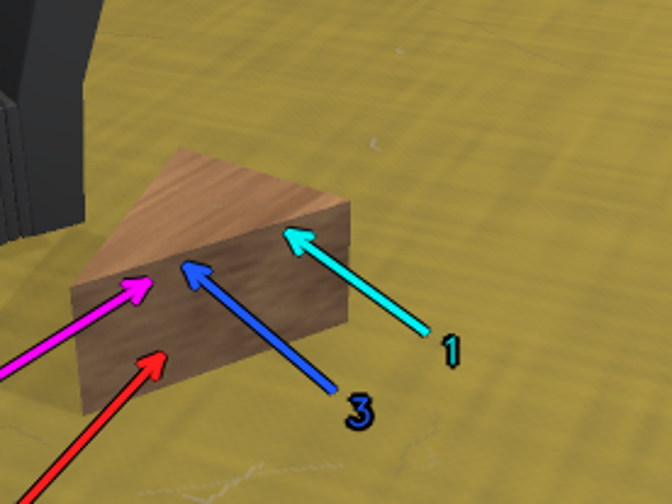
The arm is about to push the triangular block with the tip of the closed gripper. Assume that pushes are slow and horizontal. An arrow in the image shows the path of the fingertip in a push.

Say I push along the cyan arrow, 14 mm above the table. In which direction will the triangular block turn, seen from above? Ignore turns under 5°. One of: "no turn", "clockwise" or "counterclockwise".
counterclockwise
